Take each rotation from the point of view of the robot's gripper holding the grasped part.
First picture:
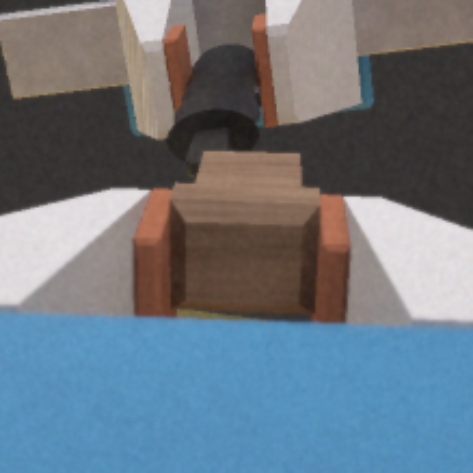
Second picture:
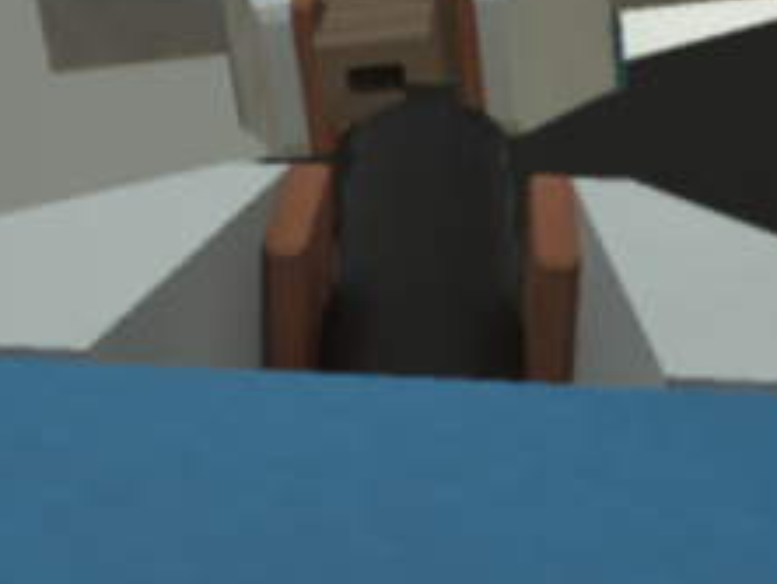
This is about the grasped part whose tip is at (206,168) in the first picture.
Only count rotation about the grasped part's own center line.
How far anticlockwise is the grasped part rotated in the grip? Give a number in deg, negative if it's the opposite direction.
0
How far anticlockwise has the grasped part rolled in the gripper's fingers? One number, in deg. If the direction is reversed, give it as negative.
0
